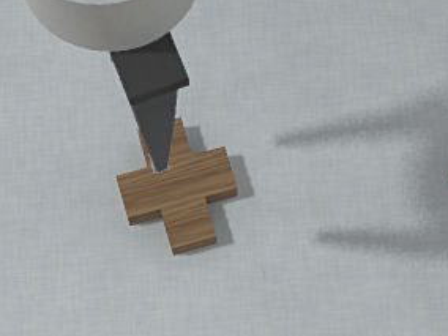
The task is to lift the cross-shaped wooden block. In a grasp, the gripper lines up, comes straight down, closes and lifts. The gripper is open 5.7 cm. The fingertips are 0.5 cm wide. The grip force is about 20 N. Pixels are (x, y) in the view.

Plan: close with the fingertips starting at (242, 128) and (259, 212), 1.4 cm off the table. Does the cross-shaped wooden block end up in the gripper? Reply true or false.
false
